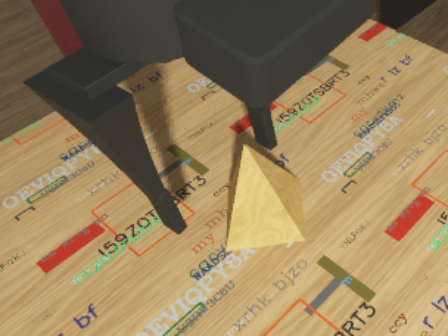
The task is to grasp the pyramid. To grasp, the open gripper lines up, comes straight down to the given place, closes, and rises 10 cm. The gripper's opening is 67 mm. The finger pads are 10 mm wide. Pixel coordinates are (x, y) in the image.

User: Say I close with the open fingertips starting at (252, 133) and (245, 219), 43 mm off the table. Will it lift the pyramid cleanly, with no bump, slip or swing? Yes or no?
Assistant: Yes
